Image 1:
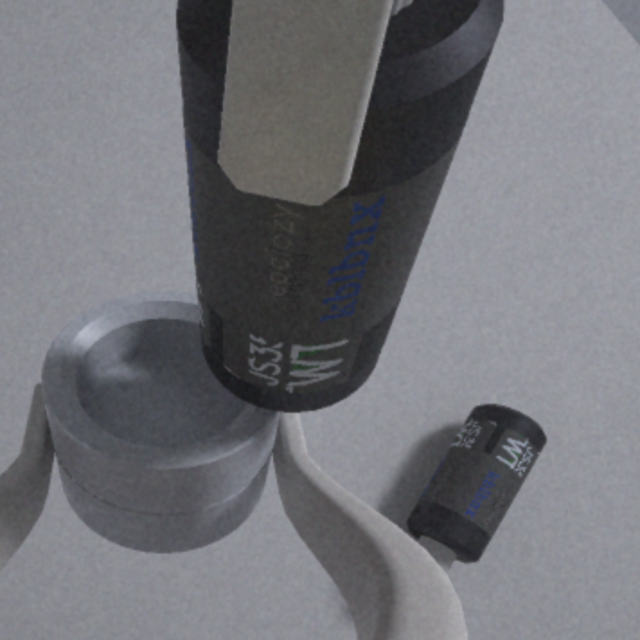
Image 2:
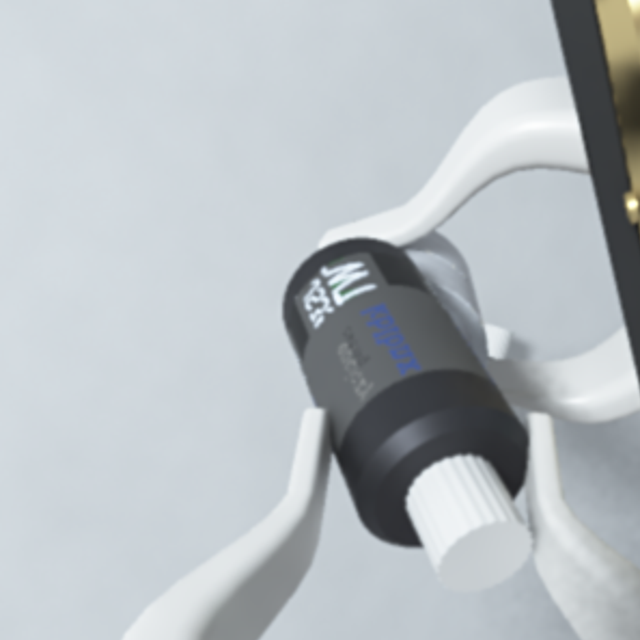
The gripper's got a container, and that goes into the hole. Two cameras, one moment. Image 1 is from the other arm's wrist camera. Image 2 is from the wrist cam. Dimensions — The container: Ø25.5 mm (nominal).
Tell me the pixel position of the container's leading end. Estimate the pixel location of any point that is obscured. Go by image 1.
[288, 341]
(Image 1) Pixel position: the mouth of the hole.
[163, 368]
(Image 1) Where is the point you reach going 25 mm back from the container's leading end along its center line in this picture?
[305, 216]
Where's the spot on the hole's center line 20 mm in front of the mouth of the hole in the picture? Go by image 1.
[163, 255]
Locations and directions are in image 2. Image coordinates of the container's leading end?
[351, 299]
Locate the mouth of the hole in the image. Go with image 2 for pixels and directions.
[397, 361]
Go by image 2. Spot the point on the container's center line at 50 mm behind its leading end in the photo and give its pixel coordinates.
[450, 489]
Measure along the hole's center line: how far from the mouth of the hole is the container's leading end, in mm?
4 mm
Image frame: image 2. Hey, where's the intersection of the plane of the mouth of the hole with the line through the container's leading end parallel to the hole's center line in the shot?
[351, 287]
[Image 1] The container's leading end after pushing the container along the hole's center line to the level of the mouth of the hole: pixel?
[285, 360]
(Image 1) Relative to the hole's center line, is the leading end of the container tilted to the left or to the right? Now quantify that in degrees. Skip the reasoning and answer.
right, 3.7°
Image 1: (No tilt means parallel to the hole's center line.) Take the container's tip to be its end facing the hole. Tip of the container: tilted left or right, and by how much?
Right by 3.7°
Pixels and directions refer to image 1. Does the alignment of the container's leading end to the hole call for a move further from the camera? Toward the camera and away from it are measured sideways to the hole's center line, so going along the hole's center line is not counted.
no
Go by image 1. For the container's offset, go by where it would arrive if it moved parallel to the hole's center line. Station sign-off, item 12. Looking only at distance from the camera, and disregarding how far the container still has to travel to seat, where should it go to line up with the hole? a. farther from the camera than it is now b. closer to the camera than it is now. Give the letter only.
b
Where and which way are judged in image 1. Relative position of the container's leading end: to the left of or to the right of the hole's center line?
right
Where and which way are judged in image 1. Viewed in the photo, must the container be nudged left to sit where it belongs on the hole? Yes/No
Yes
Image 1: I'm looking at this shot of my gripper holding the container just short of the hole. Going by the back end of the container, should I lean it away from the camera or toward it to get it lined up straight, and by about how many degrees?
Away from the camera, 13.6°
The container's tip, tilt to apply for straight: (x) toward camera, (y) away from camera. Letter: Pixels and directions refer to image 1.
x
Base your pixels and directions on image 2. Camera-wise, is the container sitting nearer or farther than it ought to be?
nearer
